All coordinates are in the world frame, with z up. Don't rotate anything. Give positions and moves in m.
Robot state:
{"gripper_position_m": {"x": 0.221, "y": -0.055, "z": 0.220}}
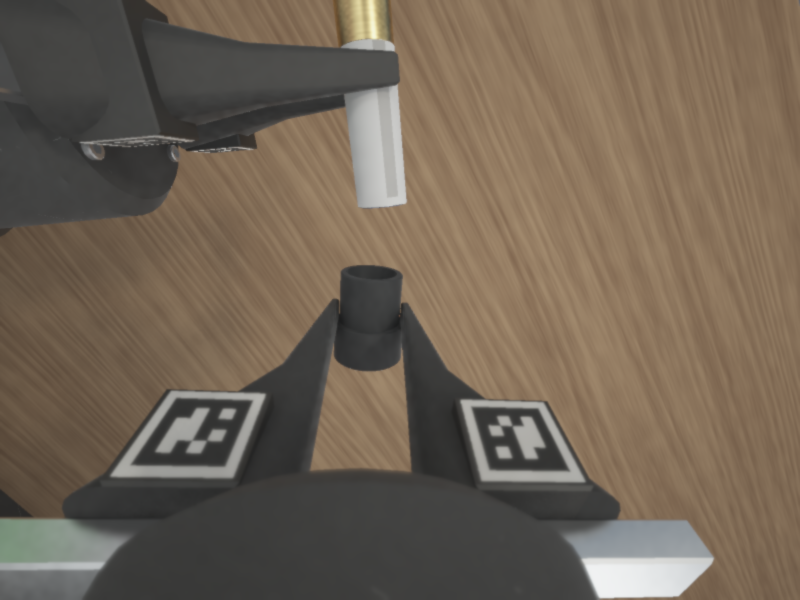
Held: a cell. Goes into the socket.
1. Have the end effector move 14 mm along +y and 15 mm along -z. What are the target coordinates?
{"x": 0.221, "y": -0.041, "z": 0.205}
